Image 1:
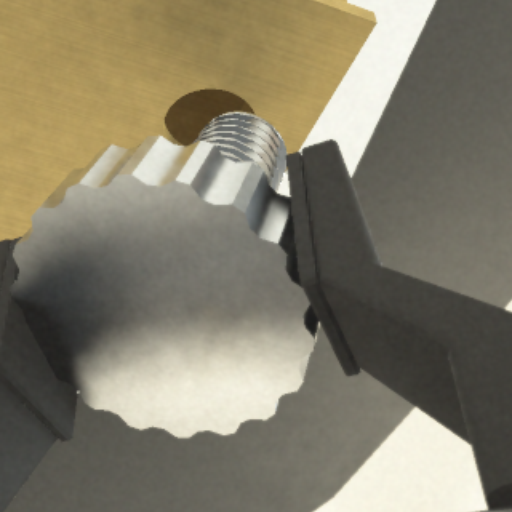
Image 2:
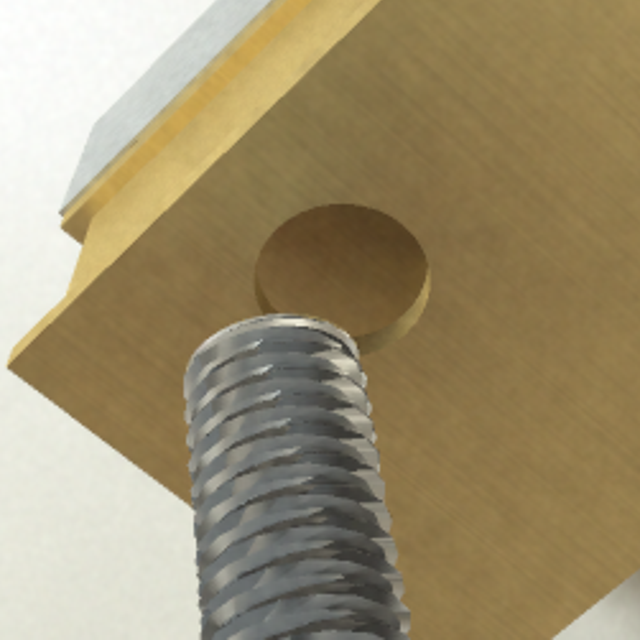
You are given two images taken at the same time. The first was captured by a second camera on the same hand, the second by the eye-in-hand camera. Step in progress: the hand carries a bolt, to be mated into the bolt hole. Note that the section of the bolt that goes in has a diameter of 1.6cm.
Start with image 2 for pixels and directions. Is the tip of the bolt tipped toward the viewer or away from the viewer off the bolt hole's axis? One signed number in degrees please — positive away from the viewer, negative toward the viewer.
-18.9

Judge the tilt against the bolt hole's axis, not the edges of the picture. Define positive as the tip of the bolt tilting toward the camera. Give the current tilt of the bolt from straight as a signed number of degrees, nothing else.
18.9

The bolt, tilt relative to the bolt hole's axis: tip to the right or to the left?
left

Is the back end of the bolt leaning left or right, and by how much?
Right, 9.5°

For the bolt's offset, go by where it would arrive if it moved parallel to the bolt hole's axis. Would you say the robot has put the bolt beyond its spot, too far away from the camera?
Yes
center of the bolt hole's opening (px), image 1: (210, 127)
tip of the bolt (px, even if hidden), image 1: (242, 153)
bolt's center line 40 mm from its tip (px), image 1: (174, 282)
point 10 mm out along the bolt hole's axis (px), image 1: (211, 163)
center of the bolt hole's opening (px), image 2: (341, 282)
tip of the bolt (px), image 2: (272, 365)
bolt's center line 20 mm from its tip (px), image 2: (300, 591)
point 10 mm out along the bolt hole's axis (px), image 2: (341, 345)
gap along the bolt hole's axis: 11.2 mm
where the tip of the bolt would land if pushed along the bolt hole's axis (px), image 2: (278, 292)
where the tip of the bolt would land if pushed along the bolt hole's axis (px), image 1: (239, 112)
